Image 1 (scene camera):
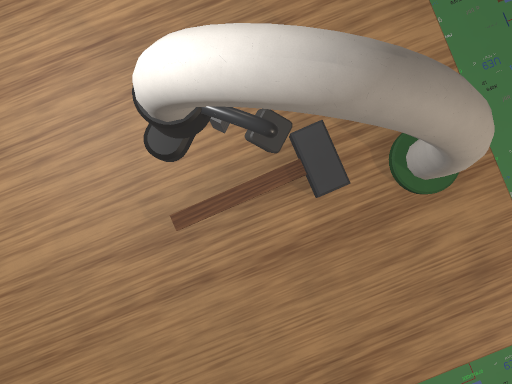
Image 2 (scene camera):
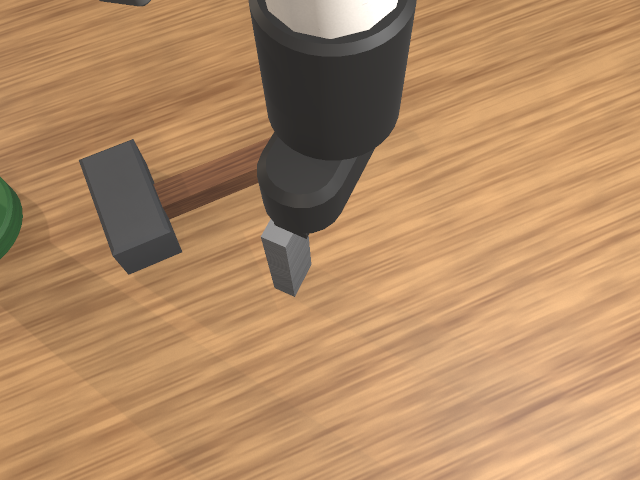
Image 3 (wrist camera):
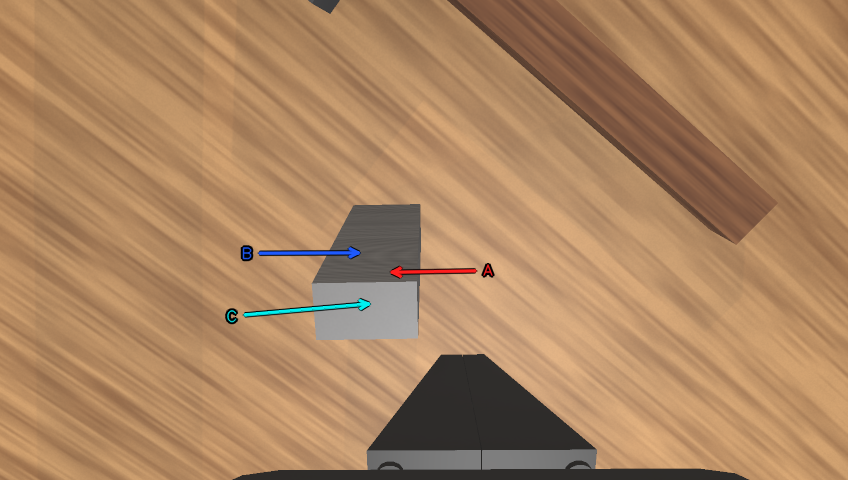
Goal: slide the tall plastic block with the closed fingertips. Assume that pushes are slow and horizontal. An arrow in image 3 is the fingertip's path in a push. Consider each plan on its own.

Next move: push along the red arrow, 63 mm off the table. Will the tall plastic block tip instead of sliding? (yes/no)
yes

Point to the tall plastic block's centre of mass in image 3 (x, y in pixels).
(379, 257)

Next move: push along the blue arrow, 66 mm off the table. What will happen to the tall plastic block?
It starts to tip over.
